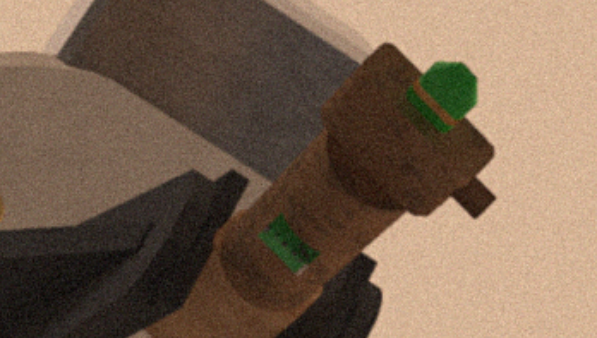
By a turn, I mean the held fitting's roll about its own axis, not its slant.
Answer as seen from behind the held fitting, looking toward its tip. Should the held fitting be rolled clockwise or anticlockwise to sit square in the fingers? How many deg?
Clockwise, 17°
